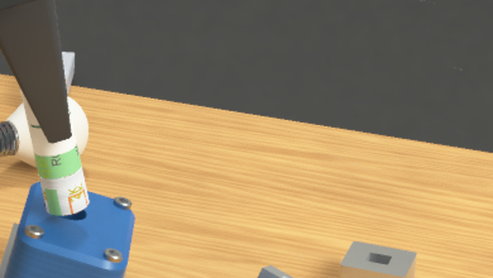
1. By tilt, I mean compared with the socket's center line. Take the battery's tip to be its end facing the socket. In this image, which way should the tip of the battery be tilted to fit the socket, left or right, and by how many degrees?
Left, 26 degrees
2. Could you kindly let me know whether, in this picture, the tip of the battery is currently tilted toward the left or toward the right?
The tip is tilted toward the right.
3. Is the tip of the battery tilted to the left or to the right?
The tip is tilted to the right.
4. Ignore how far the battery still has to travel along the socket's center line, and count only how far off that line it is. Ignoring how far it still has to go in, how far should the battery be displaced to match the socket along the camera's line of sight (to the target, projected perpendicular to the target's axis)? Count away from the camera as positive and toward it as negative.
+11 mm
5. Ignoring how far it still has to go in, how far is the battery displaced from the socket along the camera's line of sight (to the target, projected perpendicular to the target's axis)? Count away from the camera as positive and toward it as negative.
-11 mm
